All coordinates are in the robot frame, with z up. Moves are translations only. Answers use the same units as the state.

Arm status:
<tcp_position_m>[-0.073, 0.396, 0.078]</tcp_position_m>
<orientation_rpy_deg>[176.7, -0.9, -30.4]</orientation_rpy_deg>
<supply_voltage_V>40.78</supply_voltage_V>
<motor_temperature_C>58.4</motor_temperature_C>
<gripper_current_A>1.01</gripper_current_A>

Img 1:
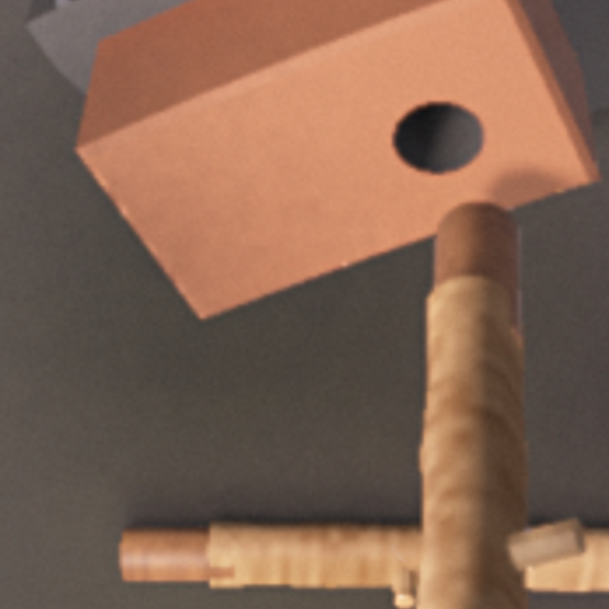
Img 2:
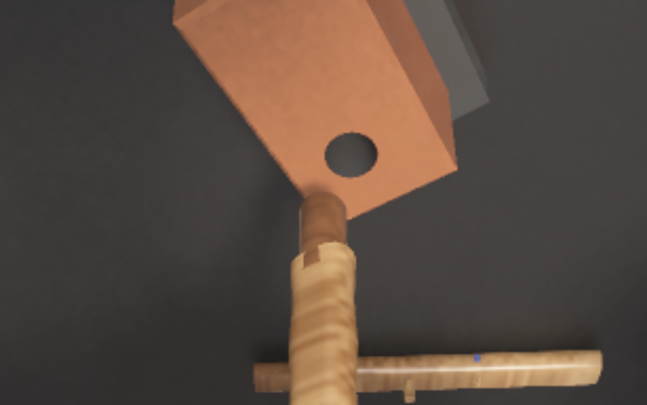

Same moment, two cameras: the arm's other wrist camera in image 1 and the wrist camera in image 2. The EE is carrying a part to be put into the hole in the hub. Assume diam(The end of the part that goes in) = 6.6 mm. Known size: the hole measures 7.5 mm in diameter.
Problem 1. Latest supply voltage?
40.78 V
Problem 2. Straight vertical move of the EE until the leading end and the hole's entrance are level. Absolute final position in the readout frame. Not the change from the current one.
[-0.073, 0.396, 0.071]
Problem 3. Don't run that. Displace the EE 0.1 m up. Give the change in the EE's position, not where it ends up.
[0.000, 0.000, 0.100]
